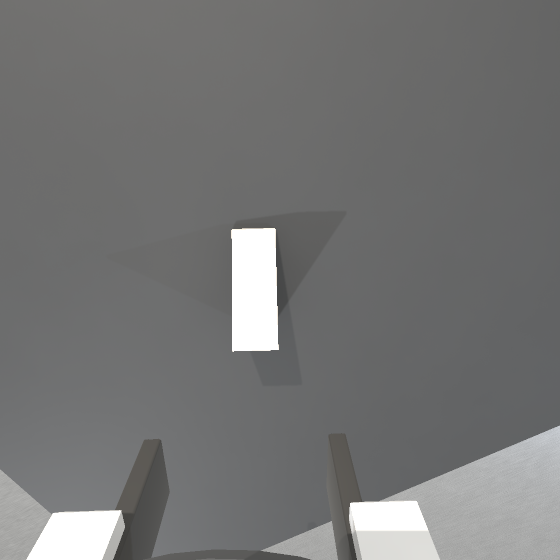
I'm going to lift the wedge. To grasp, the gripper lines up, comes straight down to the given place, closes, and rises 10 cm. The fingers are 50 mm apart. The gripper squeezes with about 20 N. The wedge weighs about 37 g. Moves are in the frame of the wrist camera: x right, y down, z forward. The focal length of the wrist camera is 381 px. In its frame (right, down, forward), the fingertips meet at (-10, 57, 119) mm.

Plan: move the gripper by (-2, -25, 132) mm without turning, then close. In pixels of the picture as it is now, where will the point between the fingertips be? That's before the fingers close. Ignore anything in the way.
(261, 328)

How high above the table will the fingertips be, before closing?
17 mm

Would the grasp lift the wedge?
Yes.

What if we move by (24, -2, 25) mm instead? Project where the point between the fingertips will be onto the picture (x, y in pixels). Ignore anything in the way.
(316, 426)

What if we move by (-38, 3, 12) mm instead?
(139, 453)

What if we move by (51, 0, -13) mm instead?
(427, 484)

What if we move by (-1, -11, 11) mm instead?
(246, 413)
